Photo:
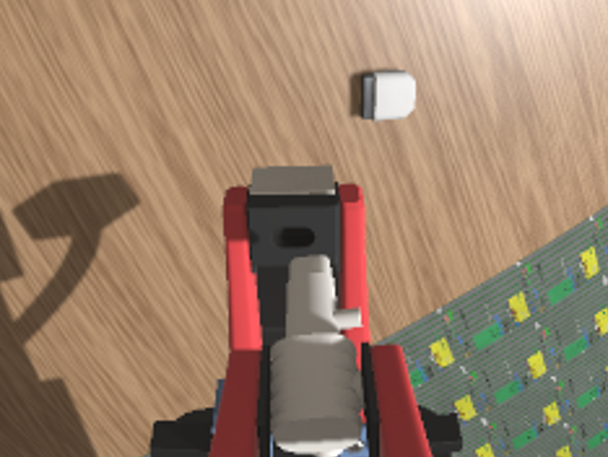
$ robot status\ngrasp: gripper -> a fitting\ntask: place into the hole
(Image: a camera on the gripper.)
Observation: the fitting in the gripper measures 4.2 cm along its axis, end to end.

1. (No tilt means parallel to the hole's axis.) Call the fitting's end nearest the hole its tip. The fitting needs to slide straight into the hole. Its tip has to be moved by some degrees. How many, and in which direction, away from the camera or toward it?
14 degrees, away from the camera.
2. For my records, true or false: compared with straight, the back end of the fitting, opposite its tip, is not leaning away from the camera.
False
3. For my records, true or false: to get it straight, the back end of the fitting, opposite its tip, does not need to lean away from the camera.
True
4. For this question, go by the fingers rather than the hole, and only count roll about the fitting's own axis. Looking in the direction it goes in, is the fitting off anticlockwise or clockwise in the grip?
anticlockwise
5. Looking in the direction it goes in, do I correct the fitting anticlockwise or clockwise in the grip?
clockwise
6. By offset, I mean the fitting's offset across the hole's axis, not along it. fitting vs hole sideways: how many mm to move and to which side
4 mm, left
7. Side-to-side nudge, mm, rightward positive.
-4 mm
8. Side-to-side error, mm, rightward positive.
4 mm
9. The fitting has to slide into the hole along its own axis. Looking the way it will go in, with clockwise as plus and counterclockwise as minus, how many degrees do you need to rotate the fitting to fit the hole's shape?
+7°
